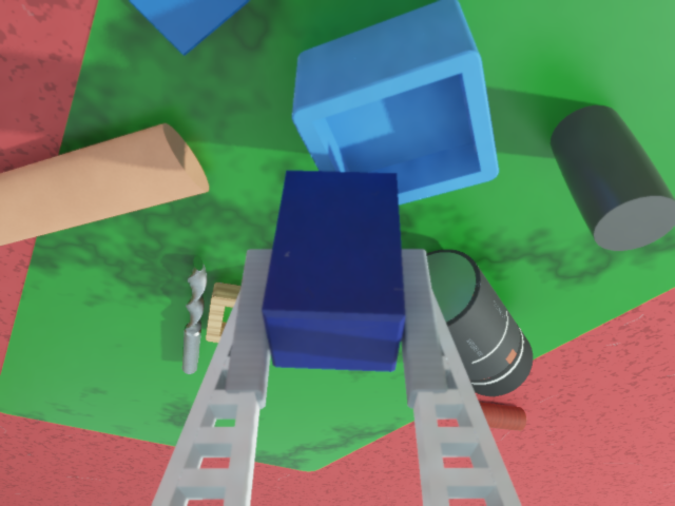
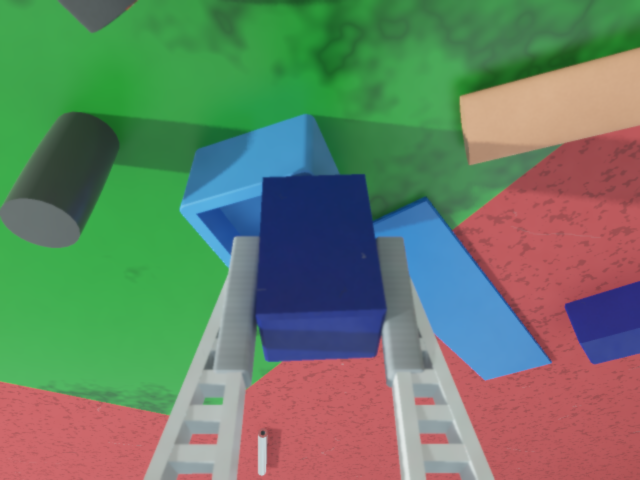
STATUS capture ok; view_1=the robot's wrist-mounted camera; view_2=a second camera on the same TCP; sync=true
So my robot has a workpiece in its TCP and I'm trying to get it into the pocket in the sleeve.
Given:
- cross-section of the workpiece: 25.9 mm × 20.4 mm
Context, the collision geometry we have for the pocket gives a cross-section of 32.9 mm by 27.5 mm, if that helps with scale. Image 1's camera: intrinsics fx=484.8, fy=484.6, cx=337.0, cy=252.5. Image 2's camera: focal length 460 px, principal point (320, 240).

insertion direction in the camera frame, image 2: [0.00, -0.76, 0.65]
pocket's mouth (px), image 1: (400, 147)
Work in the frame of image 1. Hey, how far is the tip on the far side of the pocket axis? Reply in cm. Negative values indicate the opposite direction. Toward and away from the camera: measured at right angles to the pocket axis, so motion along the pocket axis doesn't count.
1.30
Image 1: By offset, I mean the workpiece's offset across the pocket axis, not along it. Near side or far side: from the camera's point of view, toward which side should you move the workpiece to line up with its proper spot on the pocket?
Near side
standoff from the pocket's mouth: 0.25 cm
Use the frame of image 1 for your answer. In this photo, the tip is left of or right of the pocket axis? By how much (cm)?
left, 1.51 cm
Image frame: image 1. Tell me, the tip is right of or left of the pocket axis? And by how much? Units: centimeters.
left, 1.51 cm
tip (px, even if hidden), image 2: (314, 201)
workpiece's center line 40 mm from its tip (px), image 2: (321, 333)
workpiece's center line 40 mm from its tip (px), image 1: (333, 339)
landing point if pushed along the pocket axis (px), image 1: (341, 194)
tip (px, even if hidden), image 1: (341, 201)
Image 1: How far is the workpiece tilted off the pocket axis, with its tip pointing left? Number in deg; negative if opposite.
-2
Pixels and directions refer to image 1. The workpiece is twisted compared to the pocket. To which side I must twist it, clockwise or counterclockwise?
Counterclockwise
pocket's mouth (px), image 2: (268, 230)
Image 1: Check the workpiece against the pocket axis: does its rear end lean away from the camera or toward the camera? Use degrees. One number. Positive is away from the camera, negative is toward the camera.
-1
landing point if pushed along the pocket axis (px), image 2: (314, 194)
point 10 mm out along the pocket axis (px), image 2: (266, 256)
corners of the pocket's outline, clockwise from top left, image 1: (312, 121), (462, 72), (481, 171), (353, 206)
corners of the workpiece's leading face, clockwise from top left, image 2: (266, 177), (360, 174), (356, 222), (272, 225)
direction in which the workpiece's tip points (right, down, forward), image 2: [-0.05, -0.77, 0.64]
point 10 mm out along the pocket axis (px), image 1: (404, 176)
